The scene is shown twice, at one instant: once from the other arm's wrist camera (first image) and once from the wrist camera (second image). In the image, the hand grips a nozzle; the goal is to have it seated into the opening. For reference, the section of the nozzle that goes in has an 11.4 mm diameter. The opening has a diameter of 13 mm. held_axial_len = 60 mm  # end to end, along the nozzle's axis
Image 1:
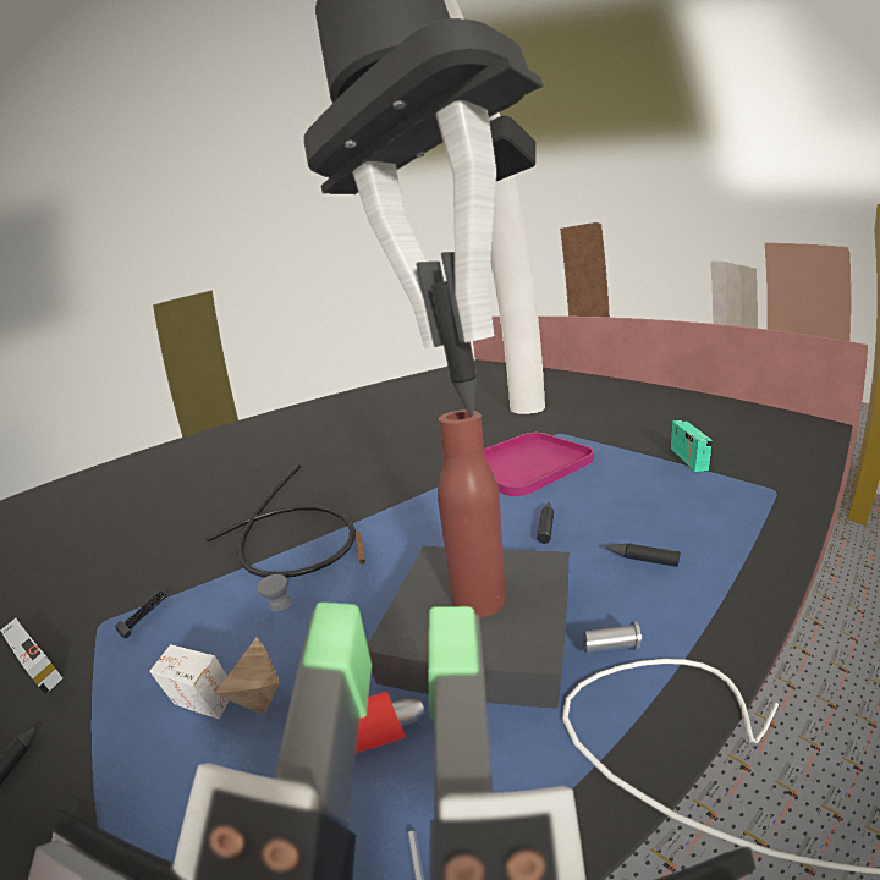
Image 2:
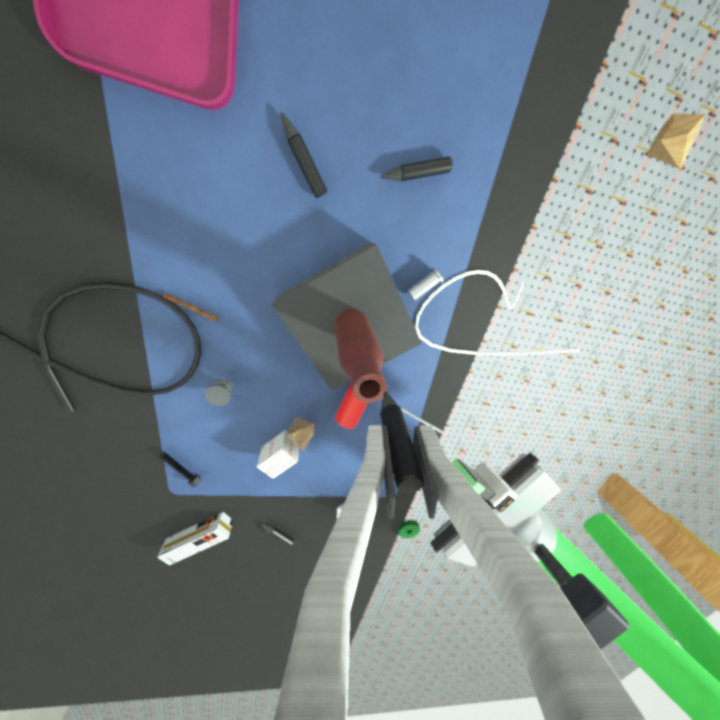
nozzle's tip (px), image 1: (471, 413)
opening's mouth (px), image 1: (459, 415)
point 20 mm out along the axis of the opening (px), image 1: (454, 374)
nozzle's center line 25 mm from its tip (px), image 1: (460, 361)
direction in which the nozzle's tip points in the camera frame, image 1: [0.21, 0.90, 0.38]
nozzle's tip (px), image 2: (385, 392)
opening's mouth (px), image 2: (369, 389)
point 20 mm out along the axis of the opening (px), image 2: (375, 409)
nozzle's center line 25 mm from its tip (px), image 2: (393, 423)
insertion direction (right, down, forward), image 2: [-0.12, -0.43, 0.89]
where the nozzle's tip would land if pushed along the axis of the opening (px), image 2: (384, 390)
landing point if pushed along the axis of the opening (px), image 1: (471, 419)
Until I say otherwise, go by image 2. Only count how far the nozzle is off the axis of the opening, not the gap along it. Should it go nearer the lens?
Yes
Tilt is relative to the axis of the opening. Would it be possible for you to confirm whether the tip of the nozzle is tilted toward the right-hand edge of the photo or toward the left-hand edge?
It is tilted toward the right-hand edge.
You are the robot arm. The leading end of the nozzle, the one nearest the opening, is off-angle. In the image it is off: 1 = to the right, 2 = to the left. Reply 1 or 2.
1
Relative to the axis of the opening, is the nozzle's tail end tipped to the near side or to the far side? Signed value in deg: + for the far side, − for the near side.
5
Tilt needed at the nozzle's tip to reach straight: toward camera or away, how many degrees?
Away, 5°
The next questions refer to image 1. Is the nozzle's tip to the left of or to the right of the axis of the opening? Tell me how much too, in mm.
5.4 mm right
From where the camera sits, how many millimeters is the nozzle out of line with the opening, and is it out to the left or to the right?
5.4 mm, to the right
